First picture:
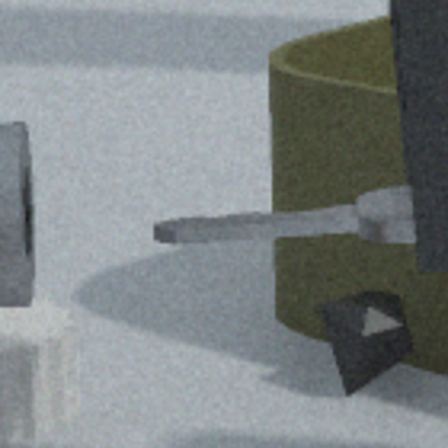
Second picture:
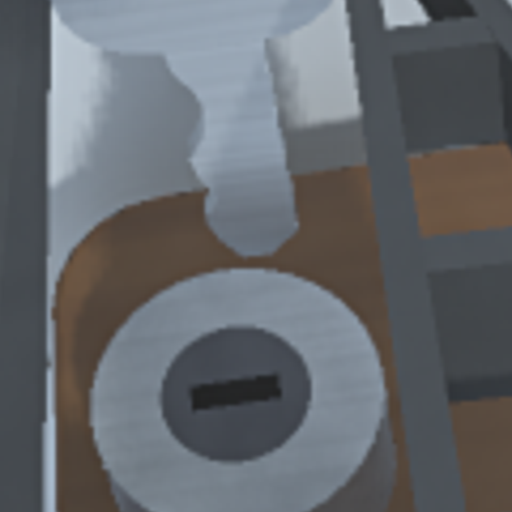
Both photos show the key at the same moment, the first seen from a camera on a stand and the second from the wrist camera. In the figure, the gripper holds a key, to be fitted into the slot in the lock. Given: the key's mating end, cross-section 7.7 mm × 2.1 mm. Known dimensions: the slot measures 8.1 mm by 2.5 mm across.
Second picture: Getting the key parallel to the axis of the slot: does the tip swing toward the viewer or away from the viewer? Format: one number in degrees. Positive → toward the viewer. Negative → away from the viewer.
2
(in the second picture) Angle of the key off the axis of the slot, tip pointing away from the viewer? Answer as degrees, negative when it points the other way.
2
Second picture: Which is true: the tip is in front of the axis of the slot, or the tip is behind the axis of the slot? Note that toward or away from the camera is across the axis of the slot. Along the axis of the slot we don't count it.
Behind
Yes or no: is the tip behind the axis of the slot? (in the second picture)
Yes
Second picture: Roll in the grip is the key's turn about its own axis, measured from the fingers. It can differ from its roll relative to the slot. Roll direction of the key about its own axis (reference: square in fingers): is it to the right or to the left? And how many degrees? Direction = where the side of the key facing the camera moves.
0°
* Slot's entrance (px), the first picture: (27, 214)
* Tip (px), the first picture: (154, 232)
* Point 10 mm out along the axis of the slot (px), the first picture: (98, 211)
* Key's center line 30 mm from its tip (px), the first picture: (374, 216)
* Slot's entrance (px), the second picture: (235, 392)
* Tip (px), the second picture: (256, 244)
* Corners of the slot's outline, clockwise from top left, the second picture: (189, 386), (278, 373), (281, 398), (192, 411)
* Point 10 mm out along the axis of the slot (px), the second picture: (219, 327)
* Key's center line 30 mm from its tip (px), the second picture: (203, 10)
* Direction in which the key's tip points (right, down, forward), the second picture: [0.17, 0.74, 0.65]
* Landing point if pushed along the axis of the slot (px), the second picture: (282, 365)
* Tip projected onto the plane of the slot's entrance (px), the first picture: (25, 236)
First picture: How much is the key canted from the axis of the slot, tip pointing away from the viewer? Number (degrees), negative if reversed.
1
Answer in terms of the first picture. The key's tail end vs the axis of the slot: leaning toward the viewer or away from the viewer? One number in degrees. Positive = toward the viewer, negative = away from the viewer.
1
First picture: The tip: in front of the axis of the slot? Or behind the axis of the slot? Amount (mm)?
In front, 3.8 mm
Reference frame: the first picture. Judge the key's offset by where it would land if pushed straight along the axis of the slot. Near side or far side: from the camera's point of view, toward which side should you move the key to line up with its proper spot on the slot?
Far side
